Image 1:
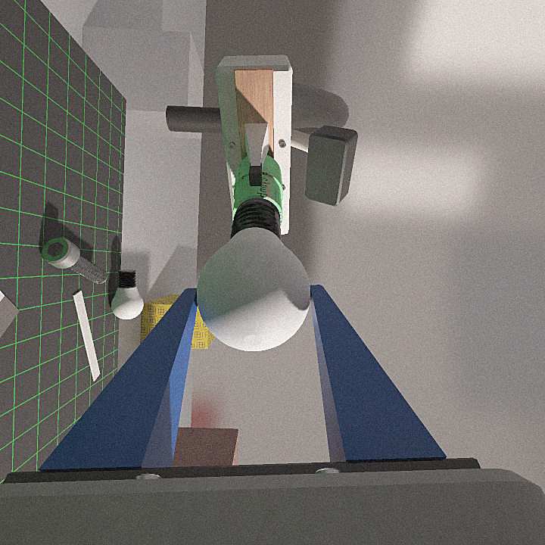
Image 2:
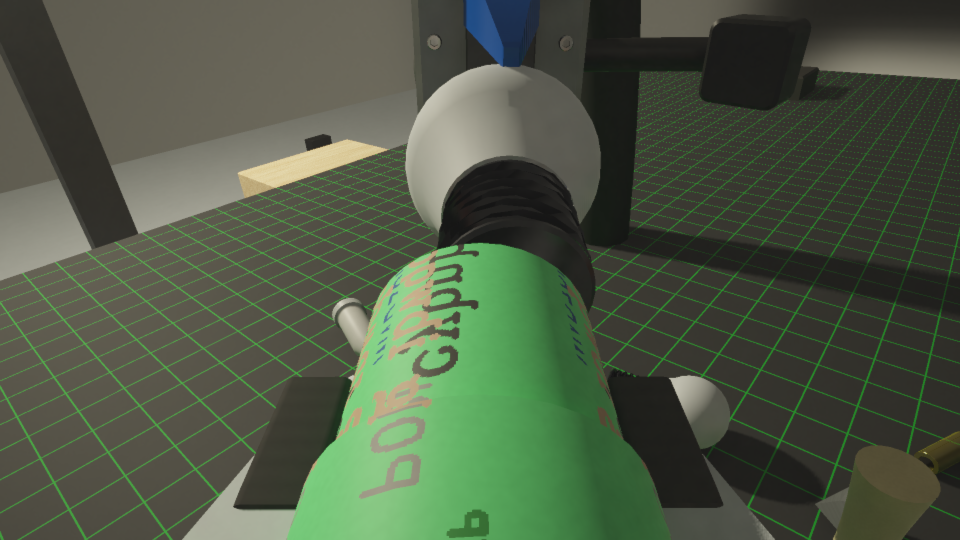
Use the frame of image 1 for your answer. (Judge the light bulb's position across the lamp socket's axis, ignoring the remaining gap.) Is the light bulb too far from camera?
No

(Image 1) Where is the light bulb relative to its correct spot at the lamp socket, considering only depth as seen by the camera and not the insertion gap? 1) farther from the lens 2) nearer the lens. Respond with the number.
2
